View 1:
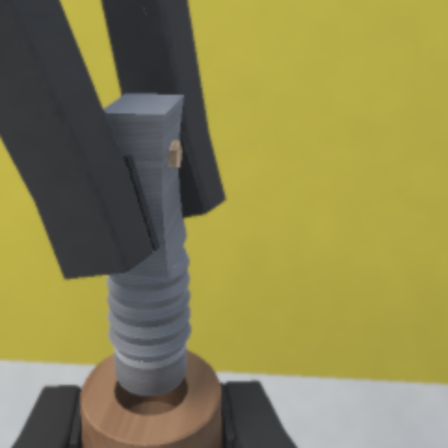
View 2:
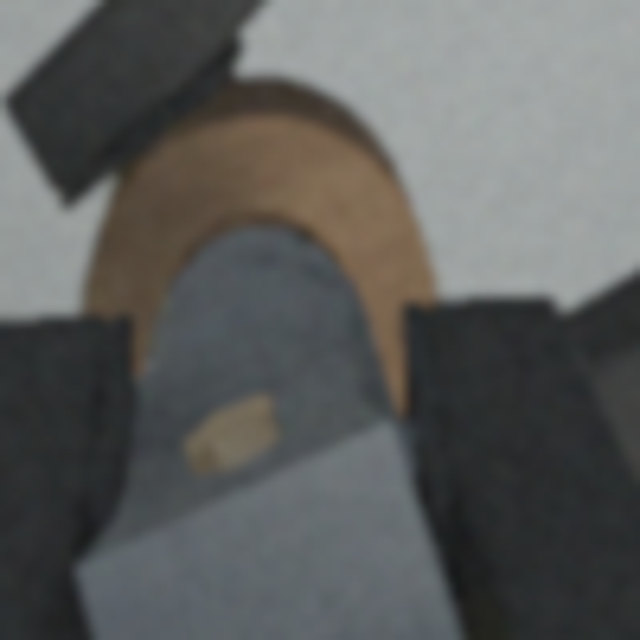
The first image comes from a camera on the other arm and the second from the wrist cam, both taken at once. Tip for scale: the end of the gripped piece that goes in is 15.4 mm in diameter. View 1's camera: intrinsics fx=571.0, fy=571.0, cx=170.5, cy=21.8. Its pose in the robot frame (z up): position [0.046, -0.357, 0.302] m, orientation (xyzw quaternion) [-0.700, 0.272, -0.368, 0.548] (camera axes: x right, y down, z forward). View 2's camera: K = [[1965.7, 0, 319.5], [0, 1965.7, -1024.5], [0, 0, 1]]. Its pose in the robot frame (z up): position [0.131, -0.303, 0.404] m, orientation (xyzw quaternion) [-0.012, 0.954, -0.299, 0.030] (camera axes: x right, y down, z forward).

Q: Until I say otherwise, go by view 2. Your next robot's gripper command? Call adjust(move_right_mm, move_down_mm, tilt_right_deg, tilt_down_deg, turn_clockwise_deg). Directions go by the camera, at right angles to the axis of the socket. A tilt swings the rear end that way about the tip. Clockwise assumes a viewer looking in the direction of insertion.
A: adjust(0.0, 0.1, 0, 0, 0)
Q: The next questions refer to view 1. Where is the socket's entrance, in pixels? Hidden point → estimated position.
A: [151, 387]
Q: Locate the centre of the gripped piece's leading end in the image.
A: [151, 371]
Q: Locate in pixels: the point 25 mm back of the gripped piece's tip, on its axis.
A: [147, 259]
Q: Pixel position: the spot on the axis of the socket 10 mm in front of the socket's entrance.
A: [150, 342]
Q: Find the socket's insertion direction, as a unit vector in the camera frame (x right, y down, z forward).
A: [0.02, 1.00, 0.07]
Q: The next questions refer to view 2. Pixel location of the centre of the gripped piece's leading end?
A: [260, 334]
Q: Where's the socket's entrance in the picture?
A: [259, 324]
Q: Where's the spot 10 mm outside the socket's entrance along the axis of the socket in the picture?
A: [260, 358]
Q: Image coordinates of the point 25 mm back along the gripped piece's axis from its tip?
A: [266, 434]
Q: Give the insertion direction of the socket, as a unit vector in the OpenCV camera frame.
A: [-0.04, 0.37, 0.93]
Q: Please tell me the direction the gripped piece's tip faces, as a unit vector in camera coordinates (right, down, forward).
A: [-0.04, 0.37, 0.93]
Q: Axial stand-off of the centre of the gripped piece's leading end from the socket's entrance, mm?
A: 4 mm
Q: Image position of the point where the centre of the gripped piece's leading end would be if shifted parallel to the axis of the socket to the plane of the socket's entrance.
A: [260, 322]
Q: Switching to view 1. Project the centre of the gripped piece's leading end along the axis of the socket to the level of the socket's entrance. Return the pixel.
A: [151, 387]
